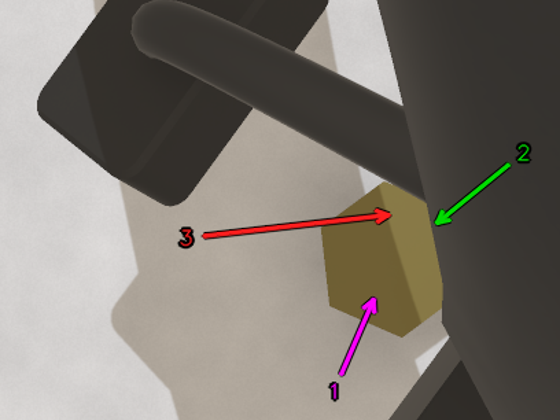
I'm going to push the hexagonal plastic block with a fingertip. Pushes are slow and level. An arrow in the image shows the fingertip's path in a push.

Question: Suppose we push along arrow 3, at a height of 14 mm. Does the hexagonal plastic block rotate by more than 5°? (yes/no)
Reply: yes

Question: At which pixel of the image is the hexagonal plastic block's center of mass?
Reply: (392, 260)

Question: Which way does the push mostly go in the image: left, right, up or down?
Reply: right

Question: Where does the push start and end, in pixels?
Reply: From (204, 236) to (388, 215)
